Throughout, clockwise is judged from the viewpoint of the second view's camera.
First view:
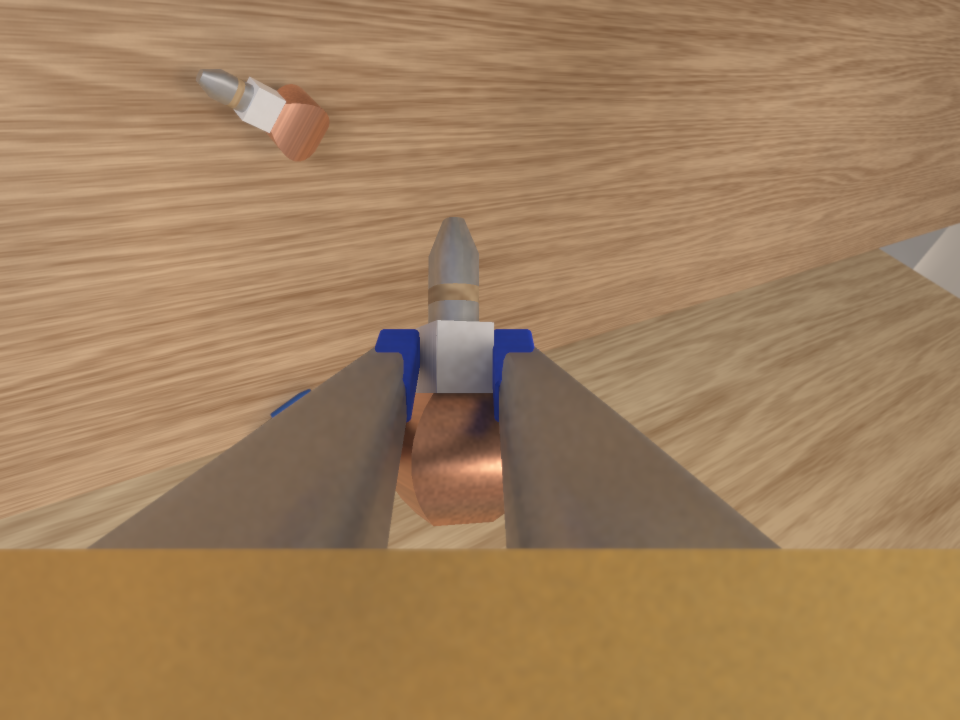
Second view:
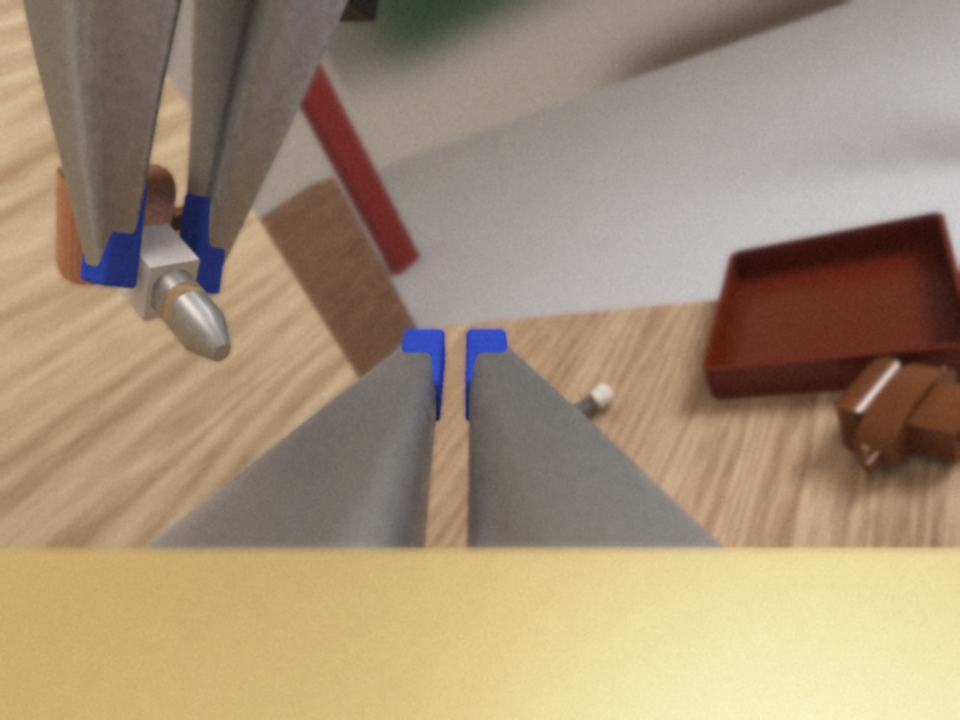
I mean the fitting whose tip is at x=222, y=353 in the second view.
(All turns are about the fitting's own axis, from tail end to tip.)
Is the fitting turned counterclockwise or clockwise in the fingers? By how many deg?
counterclockwise, 19°

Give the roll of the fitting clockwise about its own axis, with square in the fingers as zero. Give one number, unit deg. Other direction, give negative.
-19

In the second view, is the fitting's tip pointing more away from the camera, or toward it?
toward
